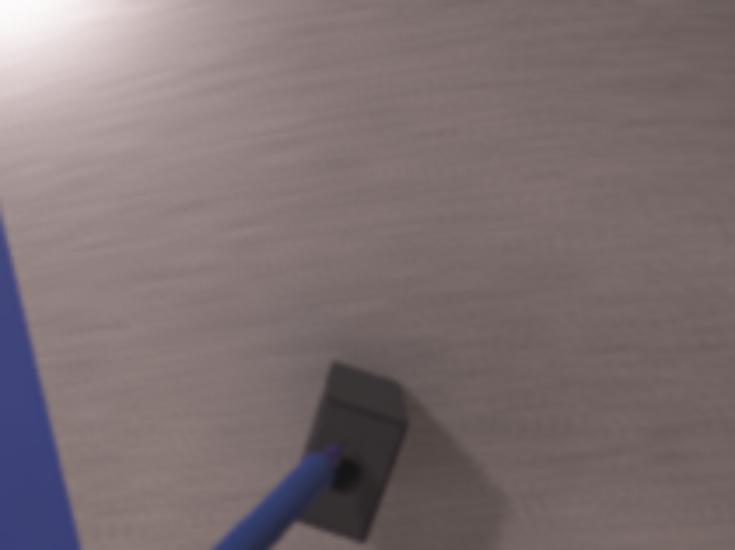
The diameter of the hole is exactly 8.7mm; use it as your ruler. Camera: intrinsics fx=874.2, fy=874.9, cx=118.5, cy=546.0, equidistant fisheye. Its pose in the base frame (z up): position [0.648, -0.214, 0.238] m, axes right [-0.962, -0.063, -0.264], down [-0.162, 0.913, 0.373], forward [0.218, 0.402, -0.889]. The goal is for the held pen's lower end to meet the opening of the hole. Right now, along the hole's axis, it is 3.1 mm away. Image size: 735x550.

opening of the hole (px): [343, 475]
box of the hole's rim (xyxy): [324, 457, 362, 493]
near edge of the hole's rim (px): [344, 457]
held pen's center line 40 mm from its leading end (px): [266, 524]
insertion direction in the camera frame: [0.26, -0.37, 0.89]
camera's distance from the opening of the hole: 20.0 cm
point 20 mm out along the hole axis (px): [340, 504]
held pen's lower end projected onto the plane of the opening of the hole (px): [344, 438]
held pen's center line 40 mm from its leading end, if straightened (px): [339, 501]

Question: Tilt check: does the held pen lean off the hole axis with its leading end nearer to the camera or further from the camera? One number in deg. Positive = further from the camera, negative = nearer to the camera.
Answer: -10

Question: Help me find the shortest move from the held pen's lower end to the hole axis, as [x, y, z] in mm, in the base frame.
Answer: [-0.9, 8.6, 0.0]

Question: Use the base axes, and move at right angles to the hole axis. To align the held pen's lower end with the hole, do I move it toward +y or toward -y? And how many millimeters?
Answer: +y, 9 mm

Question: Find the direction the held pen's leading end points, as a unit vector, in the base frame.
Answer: [-0.31, -0.19, -0.93]

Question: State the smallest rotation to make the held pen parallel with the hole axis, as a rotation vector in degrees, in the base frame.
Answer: [11, -18, 0]

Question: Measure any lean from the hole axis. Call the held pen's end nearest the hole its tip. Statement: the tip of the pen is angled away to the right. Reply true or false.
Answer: true

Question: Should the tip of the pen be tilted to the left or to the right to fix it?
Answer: The tip should be tilted to the left.

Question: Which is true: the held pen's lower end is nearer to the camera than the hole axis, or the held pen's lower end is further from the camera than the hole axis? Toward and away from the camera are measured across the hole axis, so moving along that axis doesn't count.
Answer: nearer
